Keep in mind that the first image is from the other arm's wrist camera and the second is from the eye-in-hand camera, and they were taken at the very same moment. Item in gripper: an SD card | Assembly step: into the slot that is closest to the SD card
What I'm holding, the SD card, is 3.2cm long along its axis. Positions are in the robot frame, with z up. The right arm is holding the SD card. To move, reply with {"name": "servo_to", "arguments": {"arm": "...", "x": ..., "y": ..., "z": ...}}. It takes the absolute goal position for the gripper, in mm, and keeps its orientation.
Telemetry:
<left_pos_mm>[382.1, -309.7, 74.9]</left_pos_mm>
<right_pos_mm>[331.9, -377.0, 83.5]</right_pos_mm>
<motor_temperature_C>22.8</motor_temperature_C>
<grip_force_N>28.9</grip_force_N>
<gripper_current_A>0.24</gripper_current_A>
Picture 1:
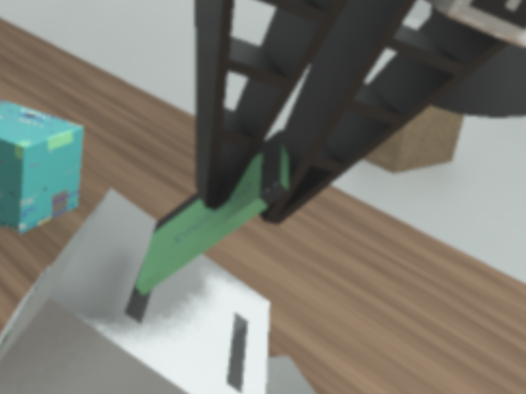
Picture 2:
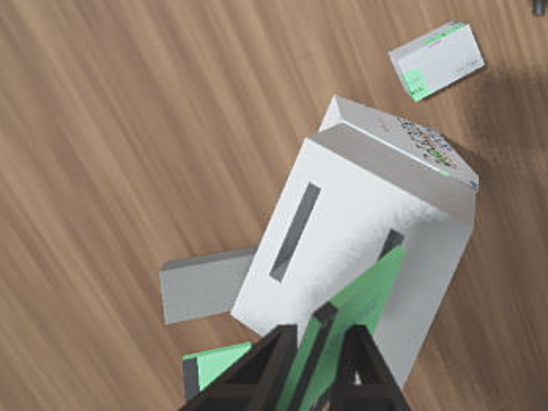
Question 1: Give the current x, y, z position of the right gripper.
[331.9, -377.0, 83.5]
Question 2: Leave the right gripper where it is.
{"name": "servo_to", "arguments": {"arm": "right", "x": 331.9, "y": -377.0, "z": 83.5}}
